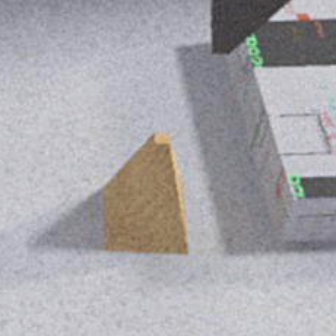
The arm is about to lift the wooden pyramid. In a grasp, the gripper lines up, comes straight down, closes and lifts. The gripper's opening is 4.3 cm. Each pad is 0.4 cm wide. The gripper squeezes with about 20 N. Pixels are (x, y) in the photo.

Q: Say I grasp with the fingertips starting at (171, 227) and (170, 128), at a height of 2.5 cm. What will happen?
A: It's held firmly, and lifts cleanly.
